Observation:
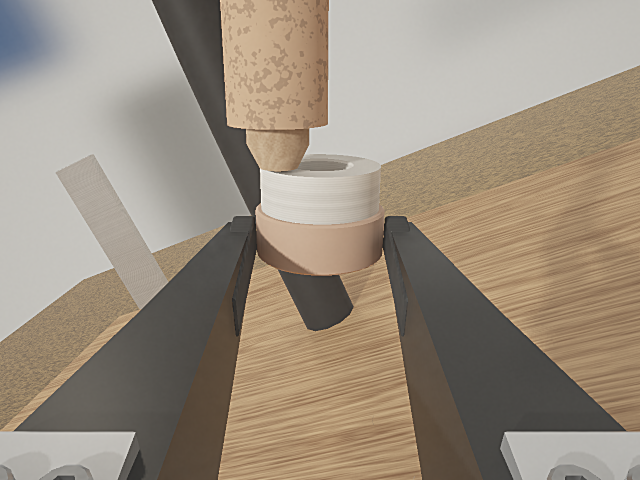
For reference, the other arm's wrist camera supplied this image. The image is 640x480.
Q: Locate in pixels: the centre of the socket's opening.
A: (320,164)
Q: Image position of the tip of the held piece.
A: (278,167)
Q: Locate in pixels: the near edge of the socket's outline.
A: (321,170)
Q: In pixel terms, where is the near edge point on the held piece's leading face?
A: (278,171)
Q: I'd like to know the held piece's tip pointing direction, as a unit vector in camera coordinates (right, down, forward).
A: [0.00, 0.95, 0.32]
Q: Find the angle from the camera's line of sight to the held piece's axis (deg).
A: 79°
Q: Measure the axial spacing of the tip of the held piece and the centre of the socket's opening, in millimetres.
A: 0.9 mm
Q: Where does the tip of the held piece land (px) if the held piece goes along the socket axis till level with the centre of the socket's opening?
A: (279,171)
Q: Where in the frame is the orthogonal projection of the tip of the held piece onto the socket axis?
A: (320,161)
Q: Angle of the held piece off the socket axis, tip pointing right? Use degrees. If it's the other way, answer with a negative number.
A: 0
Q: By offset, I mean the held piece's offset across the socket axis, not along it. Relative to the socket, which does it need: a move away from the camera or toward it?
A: away
